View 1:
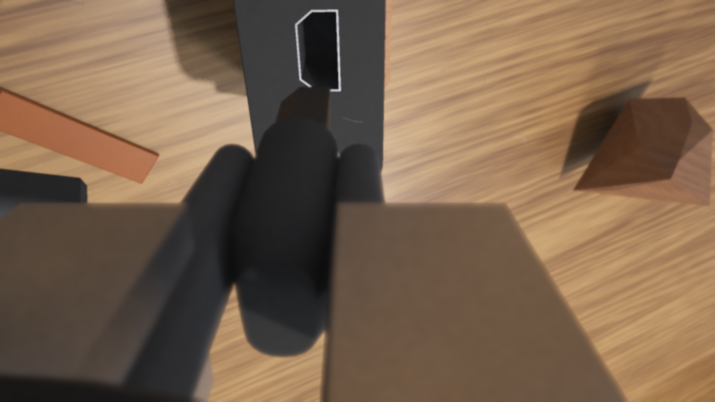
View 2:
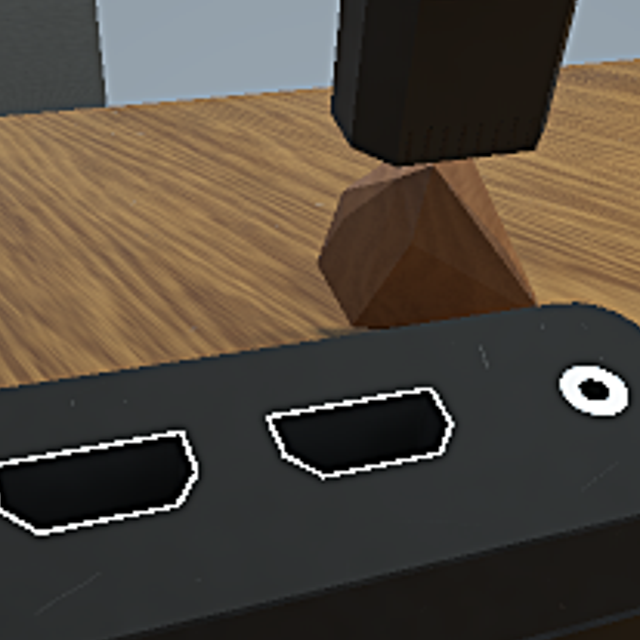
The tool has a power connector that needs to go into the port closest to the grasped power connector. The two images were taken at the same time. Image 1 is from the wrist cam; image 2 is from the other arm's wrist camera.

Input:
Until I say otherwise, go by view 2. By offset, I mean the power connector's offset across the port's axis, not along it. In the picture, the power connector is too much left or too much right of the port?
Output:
Too much right

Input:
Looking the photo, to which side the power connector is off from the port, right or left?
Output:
Right

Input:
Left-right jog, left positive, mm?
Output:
1.8 mm

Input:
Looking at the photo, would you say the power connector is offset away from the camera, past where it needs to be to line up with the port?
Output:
Yes
